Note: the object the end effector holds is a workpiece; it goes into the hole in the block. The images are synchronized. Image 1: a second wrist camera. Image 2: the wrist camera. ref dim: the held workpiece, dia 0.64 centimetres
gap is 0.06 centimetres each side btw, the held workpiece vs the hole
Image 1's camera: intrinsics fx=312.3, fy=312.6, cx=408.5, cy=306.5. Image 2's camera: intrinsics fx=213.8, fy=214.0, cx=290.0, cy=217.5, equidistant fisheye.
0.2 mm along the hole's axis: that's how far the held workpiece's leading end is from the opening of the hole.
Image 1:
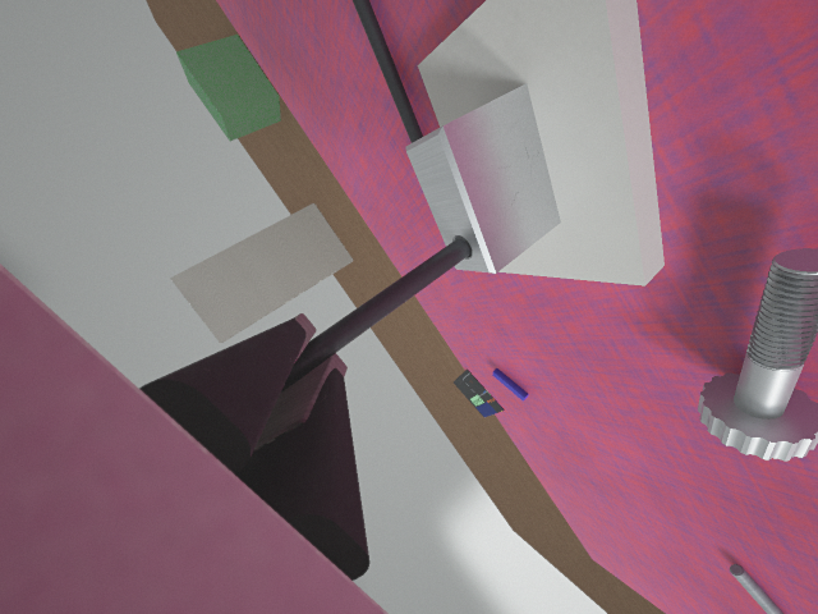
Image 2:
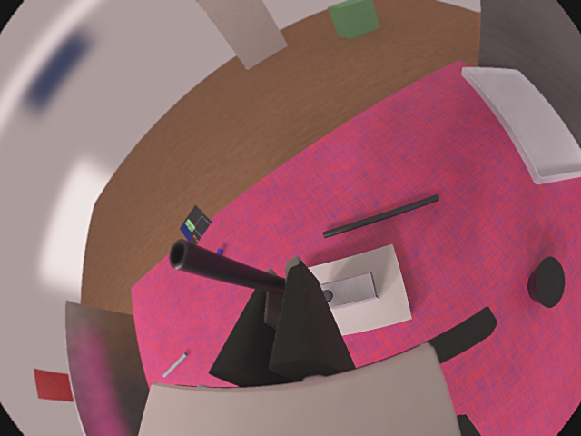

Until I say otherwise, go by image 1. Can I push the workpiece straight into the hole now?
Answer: Yes. It's lined up and straight, so guide it straight in.
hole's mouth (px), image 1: [462, 247]
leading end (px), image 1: [462, 247]
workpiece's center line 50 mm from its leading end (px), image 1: [326, 344]
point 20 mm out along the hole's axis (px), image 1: [414, 281]
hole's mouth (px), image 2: [327, 296]
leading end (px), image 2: [327, 296]
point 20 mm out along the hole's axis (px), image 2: [318, 294]
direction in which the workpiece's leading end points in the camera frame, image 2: [0.41, 0.39, 0.83]
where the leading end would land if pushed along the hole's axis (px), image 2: [327, 296]
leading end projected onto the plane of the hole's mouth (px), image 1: [462, 247]

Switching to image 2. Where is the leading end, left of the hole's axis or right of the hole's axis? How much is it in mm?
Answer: 0.0 mm
